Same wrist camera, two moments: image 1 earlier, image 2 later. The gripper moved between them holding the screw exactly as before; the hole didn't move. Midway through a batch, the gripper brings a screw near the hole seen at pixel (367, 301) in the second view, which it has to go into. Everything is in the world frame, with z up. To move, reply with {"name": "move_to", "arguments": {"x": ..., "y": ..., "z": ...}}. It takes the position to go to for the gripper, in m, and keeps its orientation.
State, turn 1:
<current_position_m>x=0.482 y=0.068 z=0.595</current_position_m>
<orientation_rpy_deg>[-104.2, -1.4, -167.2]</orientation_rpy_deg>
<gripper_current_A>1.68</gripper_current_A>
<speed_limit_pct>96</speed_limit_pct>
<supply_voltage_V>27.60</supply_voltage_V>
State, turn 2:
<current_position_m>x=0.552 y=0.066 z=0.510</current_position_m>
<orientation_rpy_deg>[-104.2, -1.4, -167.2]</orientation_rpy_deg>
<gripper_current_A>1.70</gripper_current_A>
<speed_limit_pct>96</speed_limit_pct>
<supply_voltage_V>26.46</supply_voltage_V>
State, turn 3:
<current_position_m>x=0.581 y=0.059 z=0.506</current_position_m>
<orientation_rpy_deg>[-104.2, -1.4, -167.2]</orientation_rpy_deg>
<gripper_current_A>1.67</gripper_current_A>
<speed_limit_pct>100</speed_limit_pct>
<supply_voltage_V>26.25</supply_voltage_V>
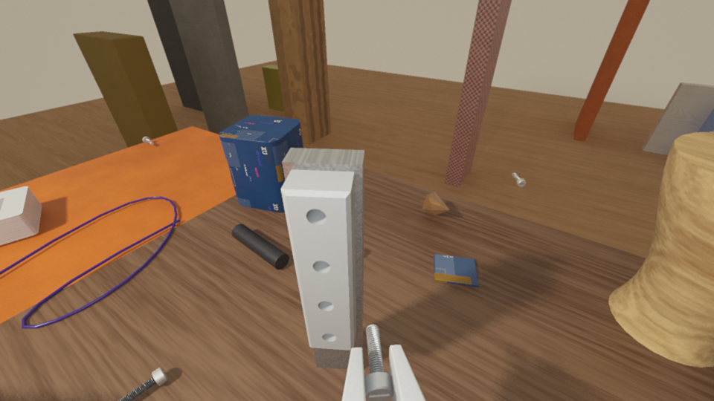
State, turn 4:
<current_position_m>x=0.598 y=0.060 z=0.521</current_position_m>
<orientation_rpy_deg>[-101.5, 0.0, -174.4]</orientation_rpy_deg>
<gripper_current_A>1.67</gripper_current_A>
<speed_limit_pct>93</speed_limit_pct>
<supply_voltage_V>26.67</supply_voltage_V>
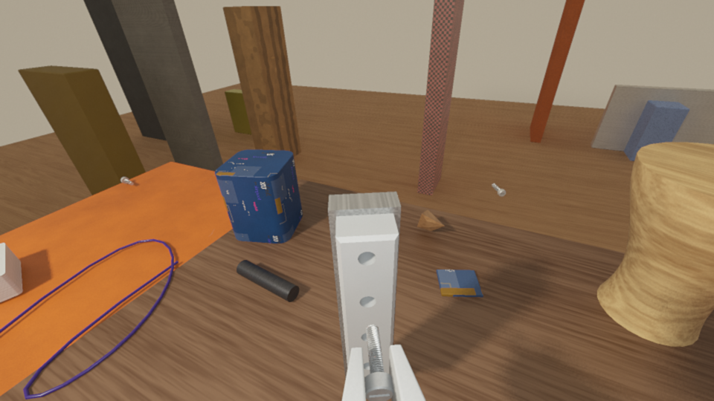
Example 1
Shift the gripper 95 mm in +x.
{"name": "move_to", "arguments": {"x": 0.693, "y": 0.060, "z": 0.521}}
